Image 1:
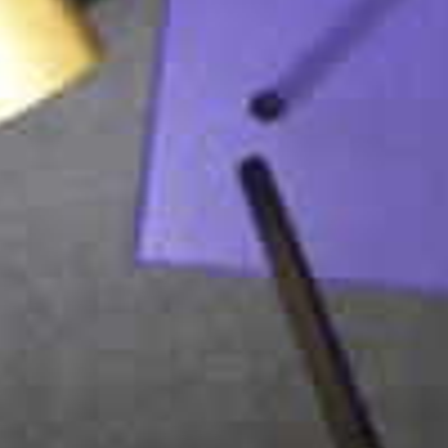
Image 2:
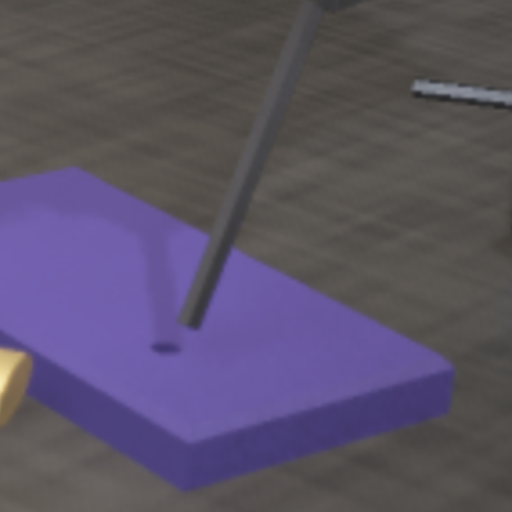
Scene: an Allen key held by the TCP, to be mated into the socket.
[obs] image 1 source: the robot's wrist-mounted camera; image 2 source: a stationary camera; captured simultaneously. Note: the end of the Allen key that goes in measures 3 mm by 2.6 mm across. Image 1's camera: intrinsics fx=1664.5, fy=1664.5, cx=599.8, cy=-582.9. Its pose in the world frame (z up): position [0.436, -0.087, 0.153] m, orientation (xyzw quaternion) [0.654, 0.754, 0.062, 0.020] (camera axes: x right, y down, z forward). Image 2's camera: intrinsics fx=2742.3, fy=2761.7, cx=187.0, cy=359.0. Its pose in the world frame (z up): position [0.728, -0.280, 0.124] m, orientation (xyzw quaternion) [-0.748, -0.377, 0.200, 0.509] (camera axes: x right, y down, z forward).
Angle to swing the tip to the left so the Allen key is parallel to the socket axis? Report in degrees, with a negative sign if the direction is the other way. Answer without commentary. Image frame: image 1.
-21.4
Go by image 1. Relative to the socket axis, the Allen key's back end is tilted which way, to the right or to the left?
Right
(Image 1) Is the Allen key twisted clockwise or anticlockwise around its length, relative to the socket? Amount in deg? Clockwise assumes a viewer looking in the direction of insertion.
Hard to tell from this view: somewhere between 20.0 degrees clockwise and 14.0 degrees anticlockwise. A closer look or another angle would help.
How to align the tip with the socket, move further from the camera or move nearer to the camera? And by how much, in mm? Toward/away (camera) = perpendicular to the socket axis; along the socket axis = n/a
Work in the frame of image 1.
3.8 mm nearer
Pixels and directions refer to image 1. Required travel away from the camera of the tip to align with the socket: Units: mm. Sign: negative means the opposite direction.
-3.8
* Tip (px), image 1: (251, 168)
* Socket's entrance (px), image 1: (267, 106)
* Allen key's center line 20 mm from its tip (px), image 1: (305, 309)
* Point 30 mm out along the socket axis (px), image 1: (209, 315)
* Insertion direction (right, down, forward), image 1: [-0.05, -0.12, 0.99]
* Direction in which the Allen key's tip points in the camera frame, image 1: [-0.41, -0.17, 0.90]
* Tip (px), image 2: (187, 326)
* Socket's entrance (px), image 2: (165, 348)
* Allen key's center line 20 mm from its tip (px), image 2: (256, 152)
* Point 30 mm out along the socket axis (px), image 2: (188, 85)
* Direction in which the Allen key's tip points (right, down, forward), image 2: [-0.36, 0.92, 0.15]
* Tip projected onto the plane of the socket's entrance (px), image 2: (184, 361)
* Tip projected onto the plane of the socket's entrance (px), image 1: (258, 143)
